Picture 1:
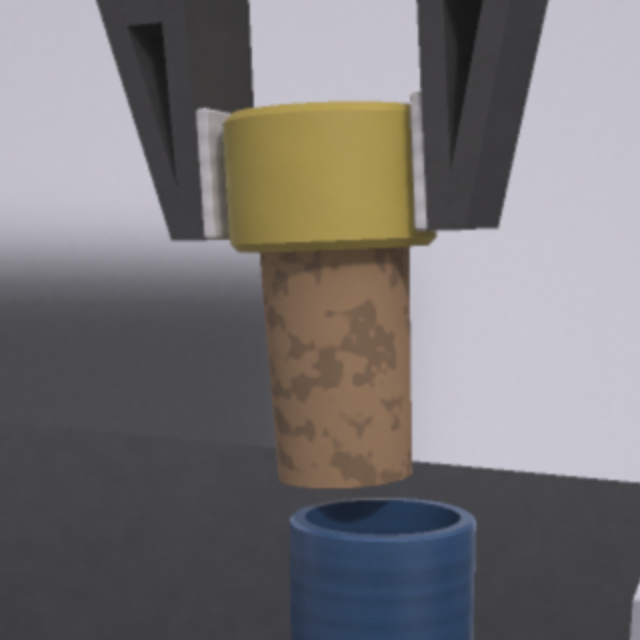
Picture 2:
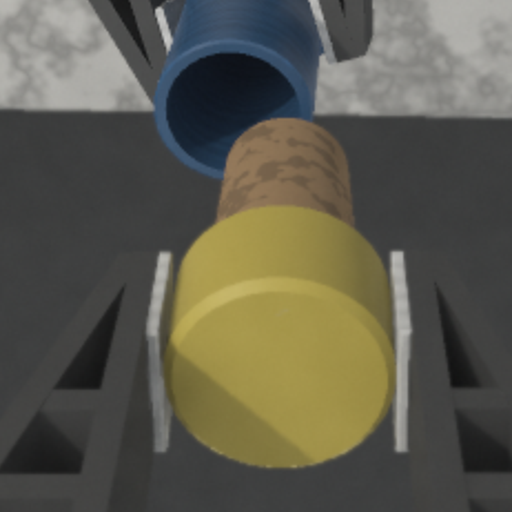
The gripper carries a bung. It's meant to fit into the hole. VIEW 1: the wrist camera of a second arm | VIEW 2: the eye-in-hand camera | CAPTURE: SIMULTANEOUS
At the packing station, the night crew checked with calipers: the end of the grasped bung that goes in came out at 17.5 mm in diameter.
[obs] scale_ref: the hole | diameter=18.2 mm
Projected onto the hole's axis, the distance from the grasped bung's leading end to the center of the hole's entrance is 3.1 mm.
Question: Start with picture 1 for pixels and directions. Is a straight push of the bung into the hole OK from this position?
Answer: No. Swing the bung's rear end 3° to the right, pivoting on its tip. Move the bung 4.5 mm to the right and 9.1 mm nearer to the camera. Then guide it straight in.
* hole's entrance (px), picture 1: (383,516)
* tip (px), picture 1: (345,474)
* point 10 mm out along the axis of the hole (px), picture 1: (383,430)
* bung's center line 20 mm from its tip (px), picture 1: (337,310)
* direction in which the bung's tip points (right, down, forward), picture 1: [0.04, 0.98, 0.18]
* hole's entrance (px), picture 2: (233,113)
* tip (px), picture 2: (286,172)
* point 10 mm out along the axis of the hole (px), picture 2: (224,151)
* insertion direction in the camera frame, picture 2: [0.07, -0.42, 0.91]
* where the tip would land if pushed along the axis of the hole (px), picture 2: (288,160)
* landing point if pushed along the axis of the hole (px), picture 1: (345,499)
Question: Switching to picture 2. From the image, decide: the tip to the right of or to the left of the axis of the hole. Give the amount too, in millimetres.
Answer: 8.4 mm right
